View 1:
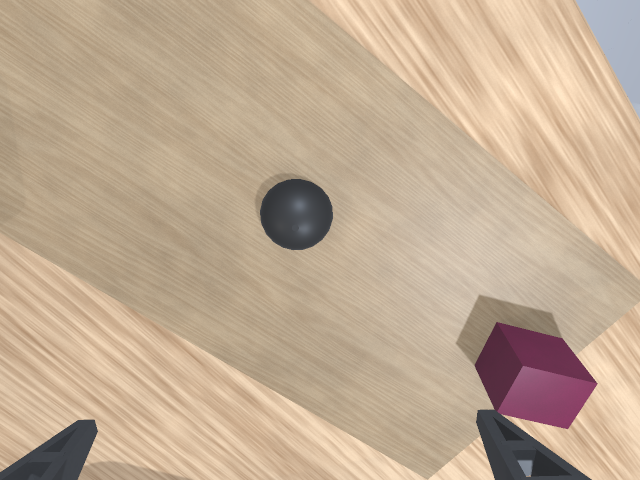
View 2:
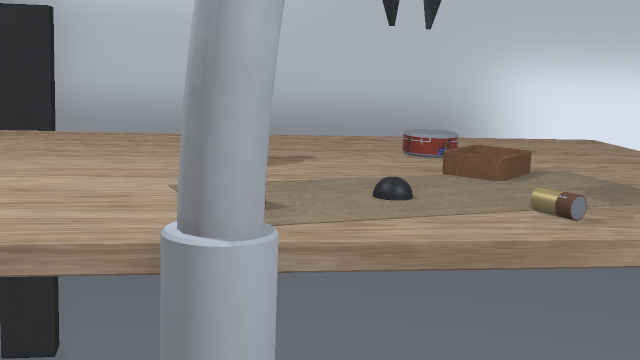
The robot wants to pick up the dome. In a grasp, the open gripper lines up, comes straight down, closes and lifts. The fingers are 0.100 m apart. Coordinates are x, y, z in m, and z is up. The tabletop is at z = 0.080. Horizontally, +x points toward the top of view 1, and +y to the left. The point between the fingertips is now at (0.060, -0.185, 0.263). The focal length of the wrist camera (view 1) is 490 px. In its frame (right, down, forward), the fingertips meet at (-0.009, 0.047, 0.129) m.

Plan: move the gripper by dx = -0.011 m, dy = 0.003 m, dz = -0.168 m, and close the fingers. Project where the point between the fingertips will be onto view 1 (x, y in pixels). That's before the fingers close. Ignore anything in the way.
(296, 220)

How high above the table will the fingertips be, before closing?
0.015 m

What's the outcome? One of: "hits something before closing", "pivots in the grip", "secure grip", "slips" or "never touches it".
slips

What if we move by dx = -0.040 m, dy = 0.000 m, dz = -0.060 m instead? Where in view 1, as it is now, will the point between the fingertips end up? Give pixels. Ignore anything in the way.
(296, 385)

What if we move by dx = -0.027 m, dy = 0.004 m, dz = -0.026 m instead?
(279, 425)

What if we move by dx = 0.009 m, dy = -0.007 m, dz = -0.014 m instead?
(313, 361)

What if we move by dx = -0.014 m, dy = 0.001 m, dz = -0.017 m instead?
(285, 414)
